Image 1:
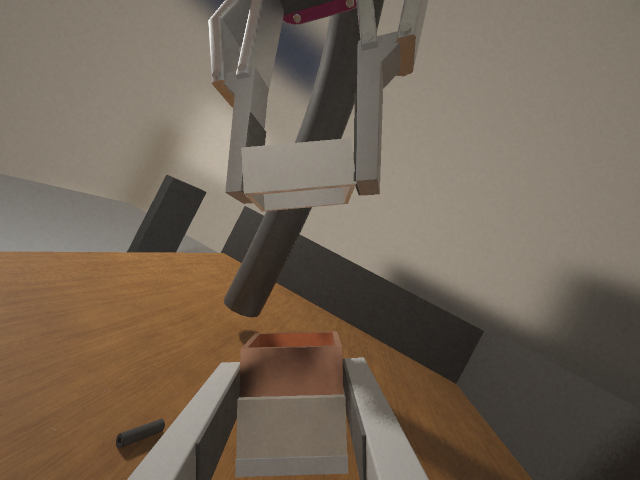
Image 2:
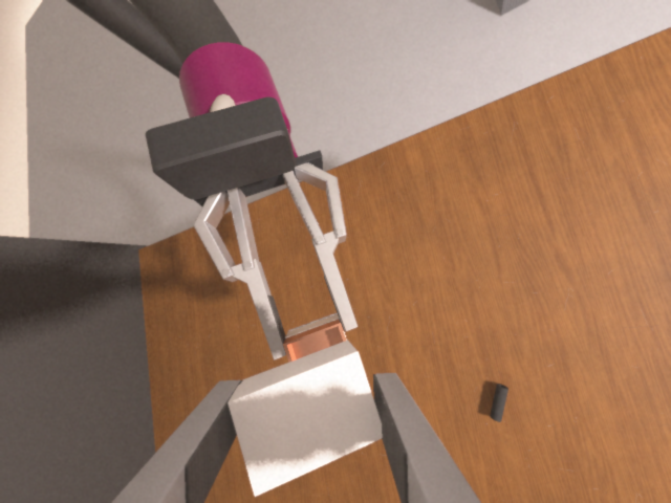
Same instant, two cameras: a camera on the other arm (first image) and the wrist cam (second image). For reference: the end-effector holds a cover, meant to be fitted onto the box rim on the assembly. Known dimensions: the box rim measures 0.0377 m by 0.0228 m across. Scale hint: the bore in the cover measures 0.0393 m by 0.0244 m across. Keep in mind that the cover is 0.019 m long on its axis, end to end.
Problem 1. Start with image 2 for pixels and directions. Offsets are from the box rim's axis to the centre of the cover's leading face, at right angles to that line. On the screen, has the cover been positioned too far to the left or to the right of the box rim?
It has been positioned too far to the left.
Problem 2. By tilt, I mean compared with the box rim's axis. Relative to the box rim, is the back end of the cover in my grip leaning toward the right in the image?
Yes
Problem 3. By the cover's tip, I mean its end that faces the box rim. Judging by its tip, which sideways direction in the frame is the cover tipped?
Left
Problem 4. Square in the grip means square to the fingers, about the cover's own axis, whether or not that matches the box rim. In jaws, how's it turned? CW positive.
-17°
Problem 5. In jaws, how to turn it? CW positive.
+17°
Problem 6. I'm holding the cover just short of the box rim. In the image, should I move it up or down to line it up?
up
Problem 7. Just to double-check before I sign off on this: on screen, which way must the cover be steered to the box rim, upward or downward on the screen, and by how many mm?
Upward, 1 mm
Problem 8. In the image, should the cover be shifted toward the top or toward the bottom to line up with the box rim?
Toward the top
